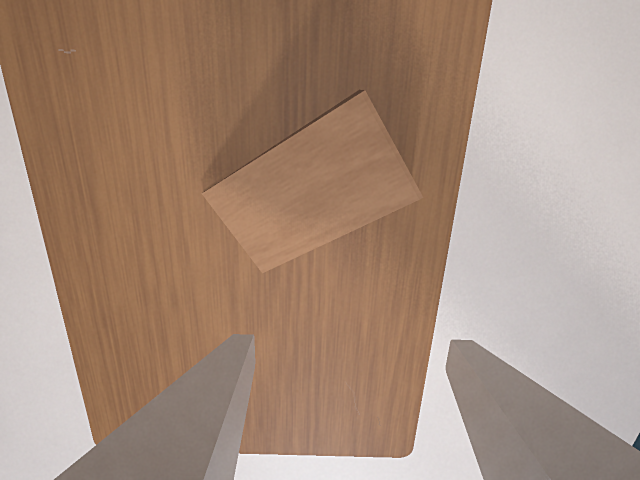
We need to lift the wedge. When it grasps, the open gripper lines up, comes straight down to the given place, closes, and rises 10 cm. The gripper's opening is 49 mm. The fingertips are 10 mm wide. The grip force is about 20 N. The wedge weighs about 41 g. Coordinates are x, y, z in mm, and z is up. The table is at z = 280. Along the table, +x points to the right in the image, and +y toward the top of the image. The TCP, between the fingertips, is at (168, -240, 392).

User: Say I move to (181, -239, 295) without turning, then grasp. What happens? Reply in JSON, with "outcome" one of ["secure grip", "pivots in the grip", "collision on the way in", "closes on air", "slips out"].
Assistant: {"outcome": "slips out"}
